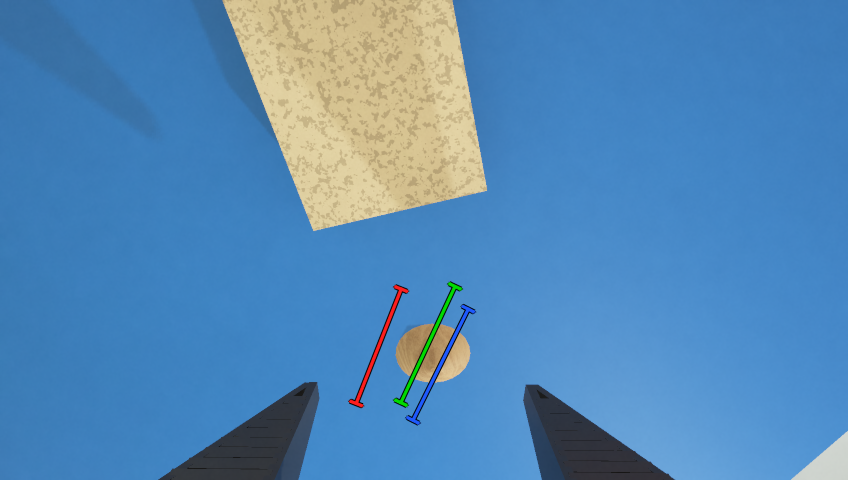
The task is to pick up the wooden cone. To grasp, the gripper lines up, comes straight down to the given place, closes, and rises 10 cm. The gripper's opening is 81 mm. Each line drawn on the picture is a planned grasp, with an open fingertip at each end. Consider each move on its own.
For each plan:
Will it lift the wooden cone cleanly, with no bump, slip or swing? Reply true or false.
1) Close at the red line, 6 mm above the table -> false
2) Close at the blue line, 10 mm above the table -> false
